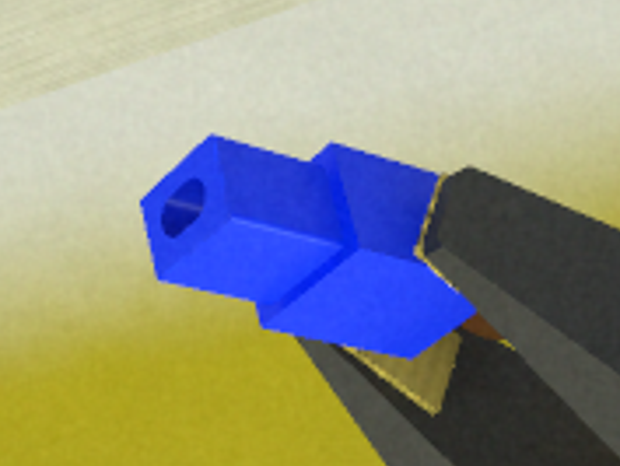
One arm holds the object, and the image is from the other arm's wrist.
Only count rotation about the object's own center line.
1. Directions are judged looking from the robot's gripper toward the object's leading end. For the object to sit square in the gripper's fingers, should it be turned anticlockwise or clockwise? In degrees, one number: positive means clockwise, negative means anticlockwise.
-13

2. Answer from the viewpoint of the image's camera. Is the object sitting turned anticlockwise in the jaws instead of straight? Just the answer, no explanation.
yes

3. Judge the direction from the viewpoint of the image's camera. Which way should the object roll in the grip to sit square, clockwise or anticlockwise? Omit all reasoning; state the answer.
clockwise

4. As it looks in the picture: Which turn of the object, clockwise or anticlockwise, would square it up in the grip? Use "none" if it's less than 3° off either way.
clockwise
